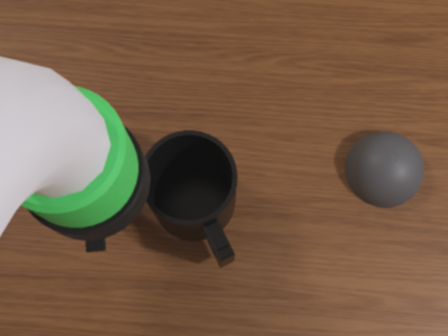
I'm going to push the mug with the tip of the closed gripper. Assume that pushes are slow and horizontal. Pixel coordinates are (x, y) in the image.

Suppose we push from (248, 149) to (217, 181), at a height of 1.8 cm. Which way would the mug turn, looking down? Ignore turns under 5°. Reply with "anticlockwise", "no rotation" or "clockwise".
no rotation
